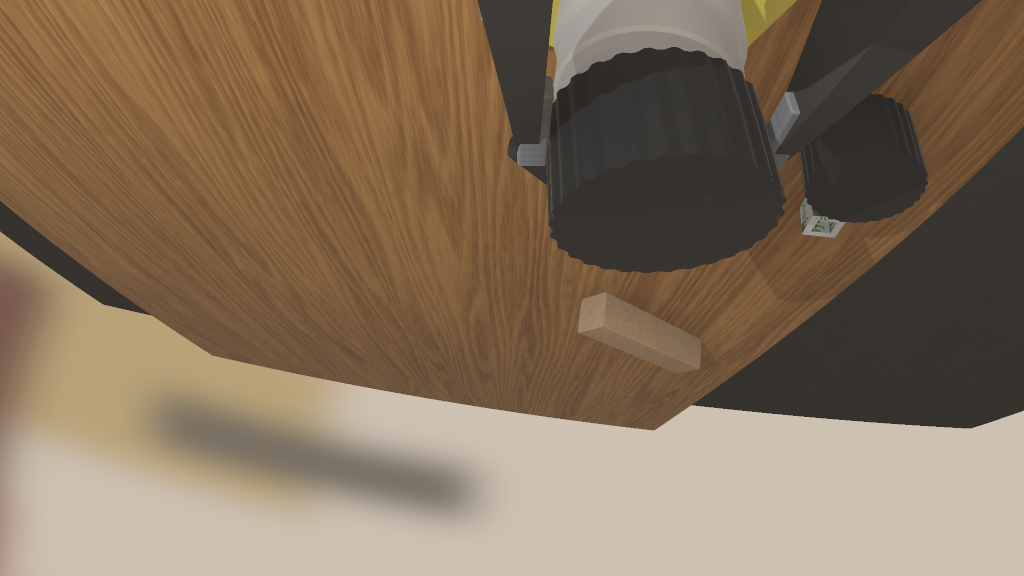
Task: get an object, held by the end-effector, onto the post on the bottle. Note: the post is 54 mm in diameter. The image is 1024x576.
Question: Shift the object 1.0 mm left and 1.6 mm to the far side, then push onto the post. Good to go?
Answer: Not yet. That move goes the wrong way. Swing the object's back end 8° left and 2° to the near side, pivoting on its leading end. Move the object 1.0 mm left and 1.6 mm to the near side. Then guide it straight on.
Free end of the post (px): (650, 101)
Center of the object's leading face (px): (653, 124)
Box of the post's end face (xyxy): [557, 31, 743, 157]
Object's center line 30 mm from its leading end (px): (668, 221)
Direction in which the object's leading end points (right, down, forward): [0.00, -0.92, 0.38]
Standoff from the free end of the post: 7.1 mm
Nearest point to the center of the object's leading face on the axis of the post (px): (649, 120)
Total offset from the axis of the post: 1.8 mm
